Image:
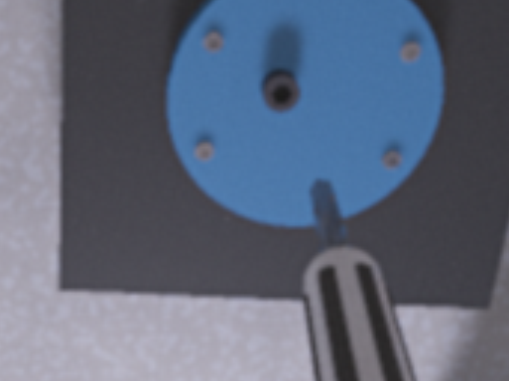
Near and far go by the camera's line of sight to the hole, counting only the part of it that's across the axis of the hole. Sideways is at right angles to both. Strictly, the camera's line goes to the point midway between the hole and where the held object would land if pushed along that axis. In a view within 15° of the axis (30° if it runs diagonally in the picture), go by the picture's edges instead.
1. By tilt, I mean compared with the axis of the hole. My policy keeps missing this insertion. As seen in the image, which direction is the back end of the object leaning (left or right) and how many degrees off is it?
Left, 3 degrees
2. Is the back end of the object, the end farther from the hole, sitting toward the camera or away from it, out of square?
Toward the camera
